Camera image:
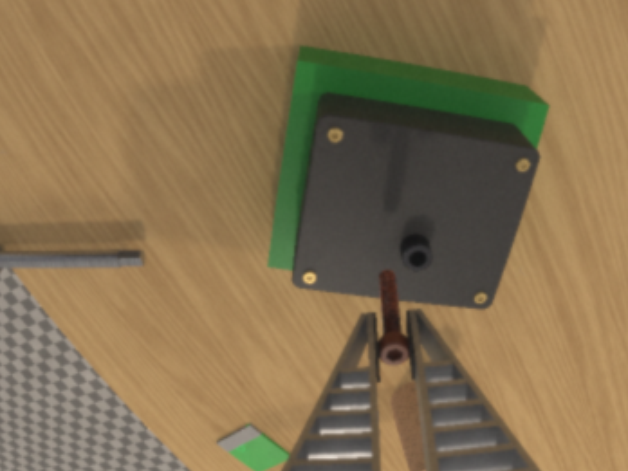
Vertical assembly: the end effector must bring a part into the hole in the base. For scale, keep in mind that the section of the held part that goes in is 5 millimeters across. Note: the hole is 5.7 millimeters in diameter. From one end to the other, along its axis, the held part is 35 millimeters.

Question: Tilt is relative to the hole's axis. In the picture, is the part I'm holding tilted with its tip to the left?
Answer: No
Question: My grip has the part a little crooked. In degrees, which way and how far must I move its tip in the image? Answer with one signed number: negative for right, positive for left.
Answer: 2°
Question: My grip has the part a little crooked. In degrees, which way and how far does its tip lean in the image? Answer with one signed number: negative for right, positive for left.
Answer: -2°
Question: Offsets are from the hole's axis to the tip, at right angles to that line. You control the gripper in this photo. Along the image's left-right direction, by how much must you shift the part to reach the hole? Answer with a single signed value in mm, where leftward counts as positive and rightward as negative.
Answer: -10 mm
